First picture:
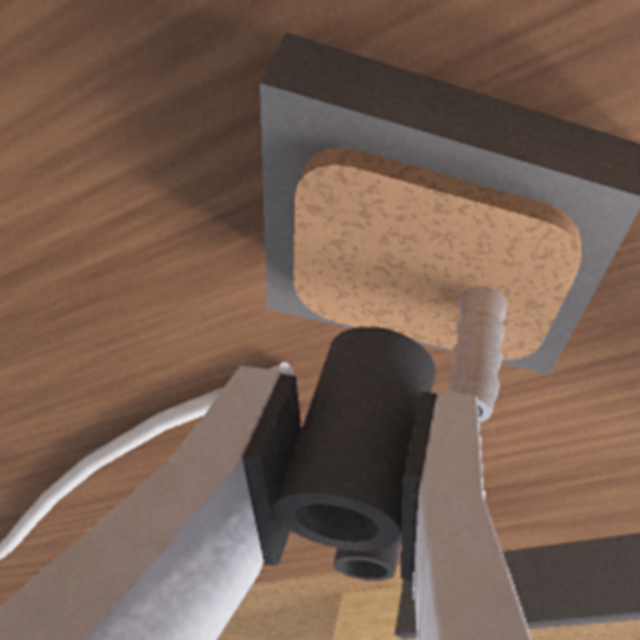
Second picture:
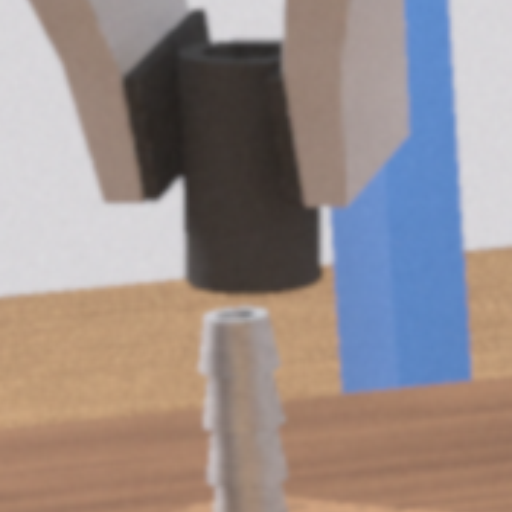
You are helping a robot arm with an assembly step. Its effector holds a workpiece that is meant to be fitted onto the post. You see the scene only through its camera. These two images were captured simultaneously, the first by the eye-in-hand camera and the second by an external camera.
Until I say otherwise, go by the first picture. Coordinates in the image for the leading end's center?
(383,361)

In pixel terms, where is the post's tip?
(470,411)

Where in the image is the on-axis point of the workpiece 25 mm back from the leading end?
(340,514)

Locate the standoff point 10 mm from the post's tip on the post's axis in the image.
(464,457)

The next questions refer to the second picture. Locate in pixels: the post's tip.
(236,314)

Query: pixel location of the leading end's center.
(254,280)

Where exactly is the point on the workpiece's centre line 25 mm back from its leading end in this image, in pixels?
(247,62)

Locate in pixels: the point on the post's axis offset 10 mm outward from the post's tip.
(230,232)

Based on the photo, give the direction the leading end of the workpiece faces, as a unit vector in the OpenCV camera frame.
[0.03, 0.97, 0.24]

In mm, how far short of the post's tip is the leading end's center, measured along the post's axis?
9.7 mm

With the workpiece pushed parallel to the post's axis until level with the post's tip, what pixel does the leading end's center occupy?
(259,363)

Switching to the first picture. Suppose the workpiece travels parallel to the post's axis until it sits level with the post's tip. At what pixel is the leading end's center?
(394,313)

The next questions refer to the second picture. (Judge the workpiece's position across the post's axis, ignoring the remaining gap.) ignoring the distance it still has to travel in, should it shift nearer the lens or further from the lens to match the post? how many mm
further from the lens, 26.7 mm

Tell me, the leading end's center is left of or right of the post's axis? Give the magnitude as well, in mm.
Right, 2.3 mm

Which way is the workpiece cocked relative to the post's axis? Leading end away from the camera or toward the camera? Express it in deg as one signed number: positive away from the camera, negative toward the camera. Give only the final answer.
1.0

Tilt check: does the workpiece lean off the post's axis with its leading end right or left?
Left

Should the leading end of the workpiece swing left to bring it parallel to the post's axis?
No

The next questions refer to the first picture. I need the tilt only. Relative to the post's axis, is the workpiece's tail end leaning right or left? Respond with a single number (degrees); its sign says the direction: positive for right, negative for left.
-2.6
